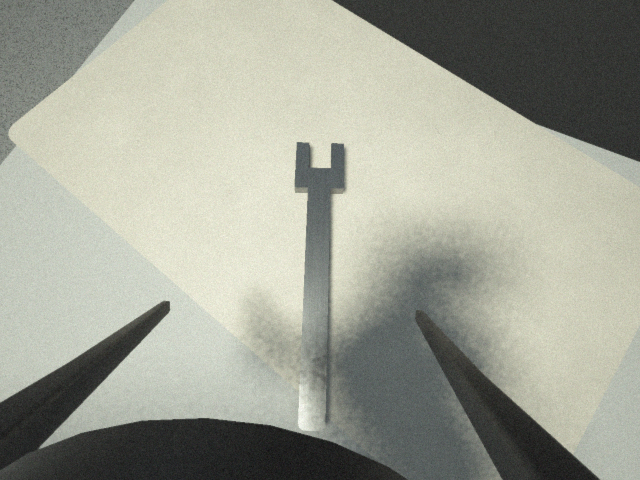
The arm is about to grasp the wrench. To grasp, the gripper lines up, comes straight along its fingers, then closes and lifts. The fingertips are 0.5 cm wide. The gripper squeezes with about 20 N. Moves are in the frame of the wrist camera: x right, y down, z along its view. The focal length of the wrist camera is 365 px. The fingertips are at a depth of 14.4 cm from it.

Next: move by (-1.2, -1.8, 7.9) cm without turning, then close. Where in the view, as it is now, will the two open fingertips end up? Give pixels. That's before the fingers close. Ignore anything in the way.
(203, 253) and (361, 258)

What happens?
It's held firmly, and lifts cleanly.

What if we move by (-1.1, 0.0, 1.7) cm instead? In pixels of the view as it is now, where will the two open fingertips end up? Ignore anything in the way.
(160, 298) and (380, 306)

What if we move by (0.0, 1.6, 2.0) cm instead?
(188, 332) and (403, 340)

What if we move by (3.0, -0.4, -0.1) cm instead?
(244, 294) and (491, 303)

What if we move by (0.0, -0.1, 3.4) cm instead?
(198, 291) and (397, 298)

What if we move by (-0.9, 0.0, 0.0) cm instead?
(148, 305) and (393, 314)

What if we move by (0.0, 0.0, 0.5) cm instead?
(175, 303) and (412, 311)
